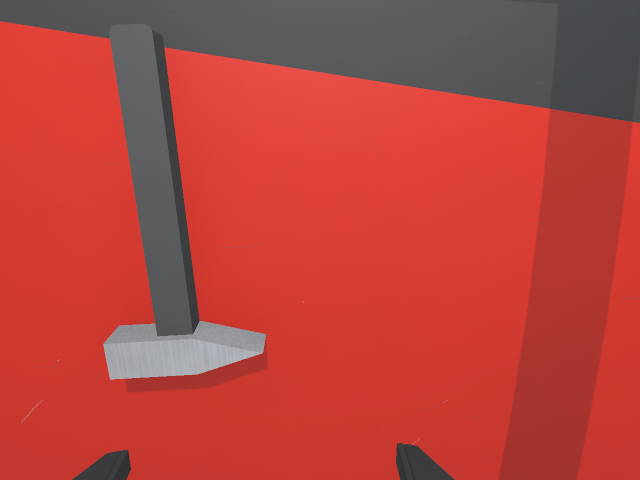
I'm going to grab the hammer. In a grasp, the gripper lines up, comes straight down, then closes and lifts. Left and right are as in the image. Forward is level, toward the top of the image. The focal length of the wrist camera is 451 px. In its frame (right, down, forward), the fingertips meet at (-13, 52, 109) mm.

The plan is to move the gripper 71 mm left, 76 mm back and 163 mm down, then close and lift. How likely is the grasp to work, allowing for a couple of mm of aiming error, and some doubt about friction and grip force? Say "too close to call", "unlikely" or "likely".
unlikely
